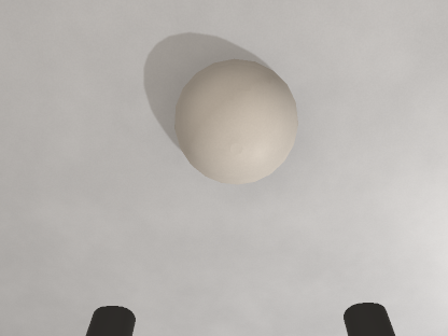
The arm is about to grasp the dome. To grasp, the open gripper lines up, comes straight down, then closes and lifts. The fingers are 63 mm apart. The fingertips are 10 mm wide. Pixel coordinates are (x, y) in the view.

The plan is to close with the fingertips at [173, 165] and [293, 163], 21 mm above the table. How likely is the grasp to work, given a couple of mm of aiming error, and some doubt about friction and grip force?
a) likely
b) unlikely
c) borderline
b
